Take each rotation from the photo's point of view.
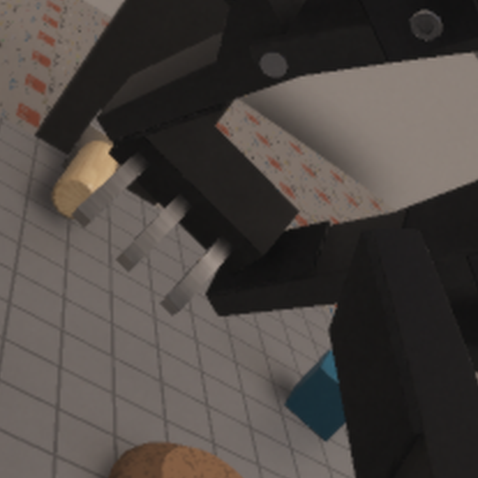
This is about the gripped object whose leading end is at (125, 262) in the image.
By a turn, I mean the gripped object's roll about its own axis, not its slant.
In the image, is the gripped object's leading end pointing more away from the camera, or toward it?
Toward

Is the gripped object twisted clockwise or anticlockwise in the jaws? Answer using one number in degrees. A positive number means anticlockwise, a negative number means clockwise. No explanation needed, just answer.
25.3
